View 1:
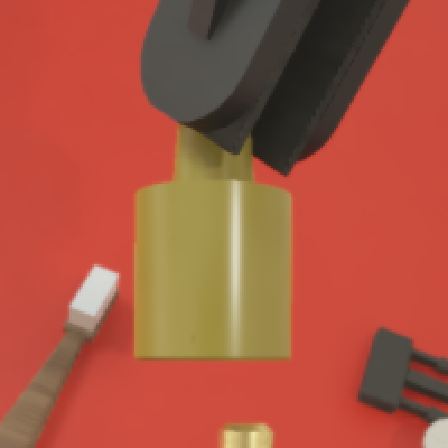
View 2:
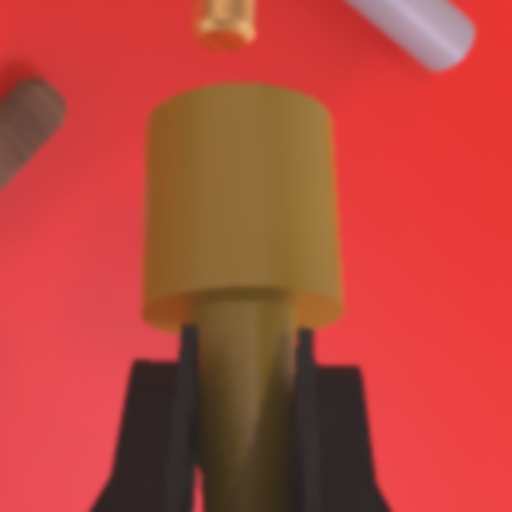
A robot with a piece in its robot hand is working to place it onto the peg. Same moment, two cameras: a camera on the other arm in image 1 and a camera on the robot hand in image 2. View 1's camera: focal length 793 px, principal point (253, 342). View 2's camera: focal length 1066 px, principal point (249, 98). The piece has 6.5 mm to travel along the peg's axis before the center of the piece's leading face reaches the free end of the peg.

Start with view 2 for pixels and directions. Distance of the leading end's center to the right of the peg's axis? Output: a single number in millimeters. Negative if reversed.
+1.7
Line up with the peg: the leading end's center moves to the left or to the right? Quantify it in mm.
1.7 mm left
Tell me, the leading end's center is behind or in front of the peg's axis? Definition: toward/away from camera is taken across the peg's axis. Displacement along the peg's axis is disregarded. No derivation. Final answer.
Behind
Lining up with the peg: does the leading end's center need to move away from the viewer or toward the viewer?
Toward
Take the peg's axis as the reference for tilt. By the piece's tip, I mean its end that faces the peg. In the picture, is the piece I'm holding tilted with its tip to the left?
Yes
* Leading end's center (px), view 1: (213, 360)
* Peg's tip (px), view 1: (245, 423)
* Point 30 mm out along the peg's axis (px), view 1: (253, 138)
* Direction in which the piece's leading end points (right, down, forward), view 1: [0.00, 1.00, -0.02]
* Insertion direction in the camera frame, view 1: [-0.03, 1.00, -0.07]
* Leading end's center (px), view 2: (238, 123)
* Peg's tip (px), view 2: (222, 41)
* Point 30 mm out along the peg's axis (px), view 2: (207, 388)
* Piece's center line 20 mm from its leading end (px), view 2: (243, 351)
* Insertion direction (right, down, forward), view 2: [0.02, -0.90, 0.44]
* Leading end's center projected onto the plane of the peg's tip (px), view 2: (240, 59)
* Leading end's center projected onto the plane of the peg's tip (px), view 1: (211, 422)
